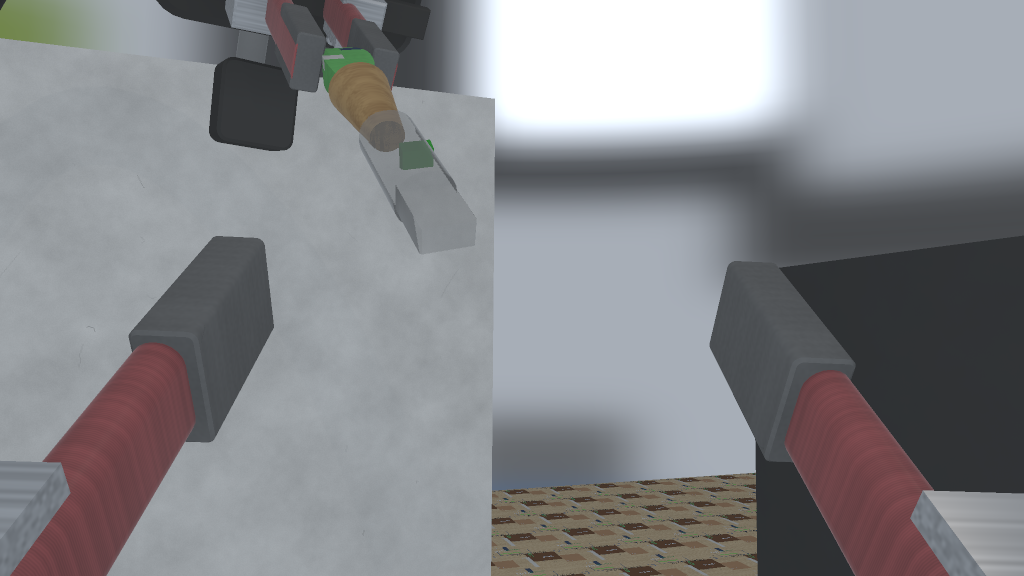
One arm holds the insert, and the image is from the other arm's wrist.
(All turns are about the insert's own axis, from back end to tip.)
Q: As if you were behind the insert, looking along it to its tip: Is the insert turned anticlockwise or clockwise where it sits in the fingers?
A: clockwise
